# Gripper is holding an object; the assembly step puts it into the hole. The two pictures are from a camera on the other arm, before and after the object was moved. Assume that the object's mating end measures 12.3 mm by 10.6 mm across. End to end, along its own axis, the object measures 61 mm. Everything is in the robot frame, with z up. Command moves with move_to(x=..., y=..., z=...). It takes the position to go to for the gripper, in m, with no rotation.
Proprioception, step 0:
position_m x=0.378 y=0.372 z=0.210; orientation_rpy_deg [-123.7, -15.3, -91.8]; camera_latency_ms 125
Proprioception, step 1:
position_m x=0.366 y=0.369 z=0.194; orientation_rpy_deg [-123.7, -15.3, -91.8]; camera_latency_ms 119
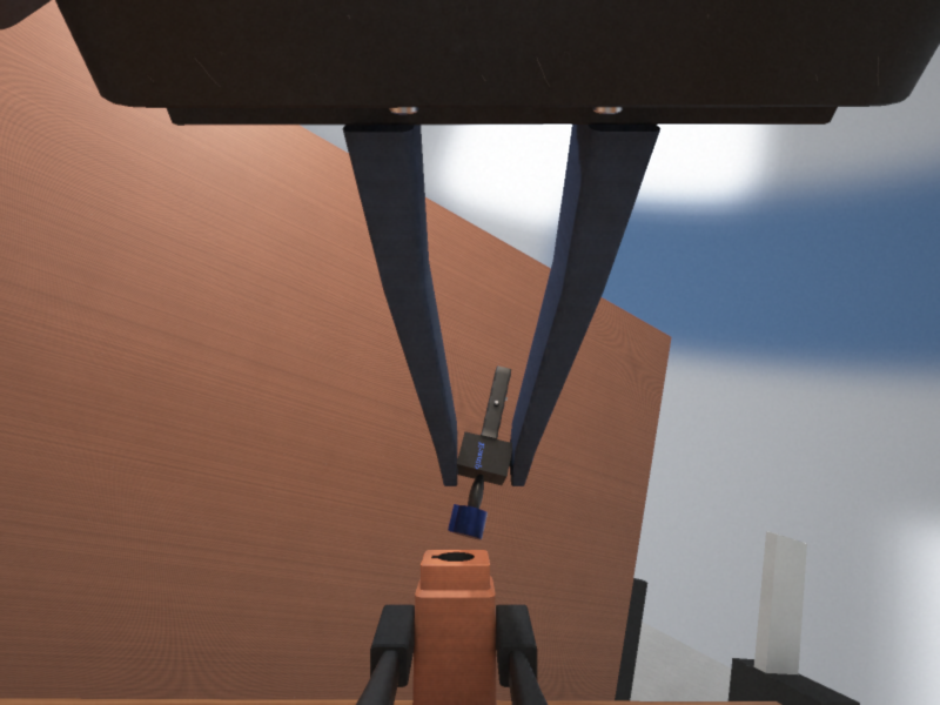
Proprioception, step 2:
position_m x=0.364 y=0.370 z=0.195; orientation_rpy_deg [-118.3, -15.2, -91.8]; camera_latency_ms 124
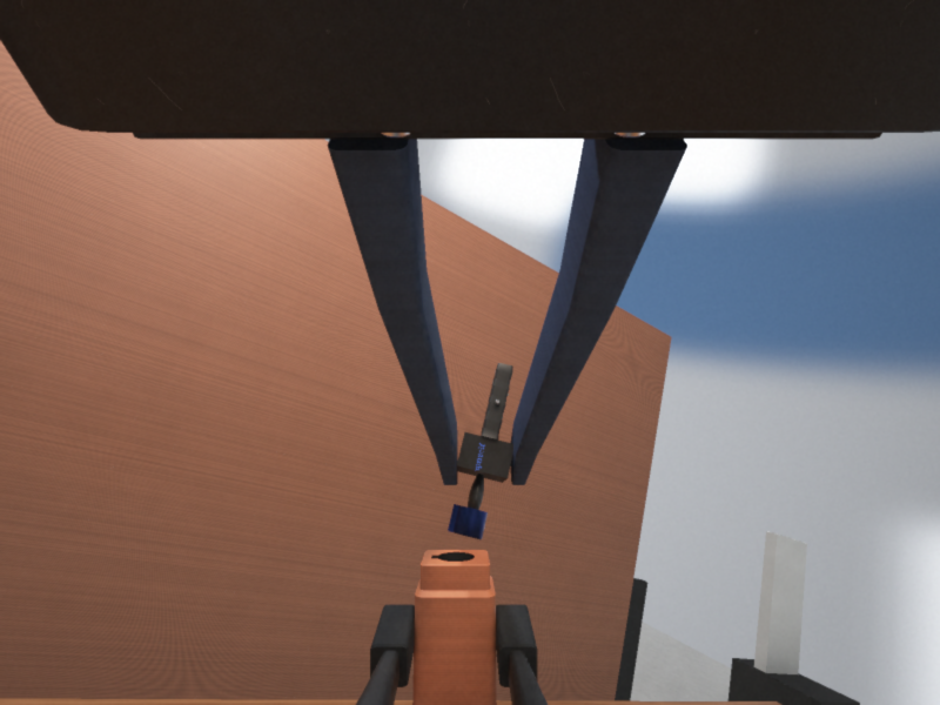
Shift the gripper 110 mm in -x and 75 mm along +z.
move_to(x=0.254, y=0.370, z=0.270)
